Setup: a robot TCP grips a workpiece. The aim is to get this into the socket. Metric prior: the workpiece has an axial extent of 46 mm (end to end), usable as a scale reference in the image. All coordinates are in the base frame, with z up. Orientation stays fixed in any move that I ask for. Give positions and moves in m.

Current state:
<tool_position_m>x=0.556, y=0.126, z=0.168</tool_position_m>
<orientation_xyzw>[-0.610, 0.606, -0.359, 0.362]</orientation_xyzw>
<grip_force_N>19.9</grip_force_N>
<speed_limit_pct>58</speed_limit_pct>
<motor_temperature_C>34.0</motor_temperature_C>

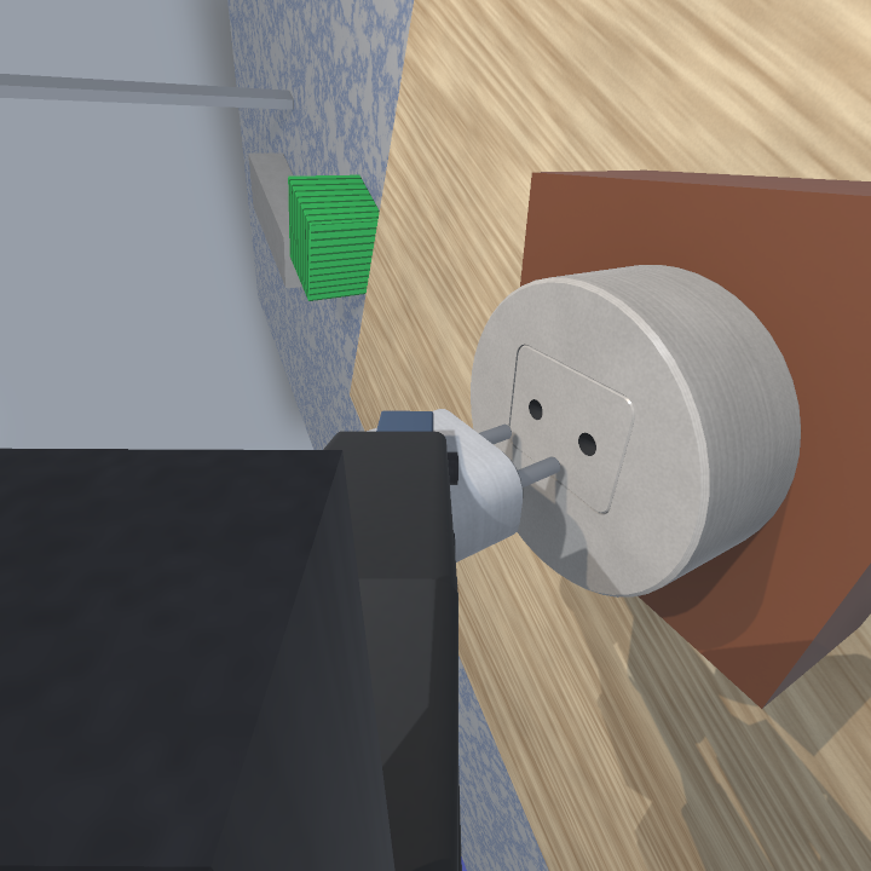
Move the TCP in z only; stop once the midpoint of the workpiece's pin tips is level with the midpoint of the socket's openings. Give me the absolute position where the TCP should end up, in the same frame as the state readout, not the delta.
x=0.556, y=0.126, z=0.165

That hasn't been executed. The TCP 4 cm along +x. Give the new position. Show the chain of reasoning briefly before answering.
Now at x=0.556, y=0.126, z=0.168
Move by x=0.040, y=0.000, z=0.000
x: 0.556 + 0.040 = 0.596
y: 0.126 + 0.000 = 0.126
z: 0.168 + 0.000 = 0.168
Final answer: x=0.596, y=0.126, z=0.168
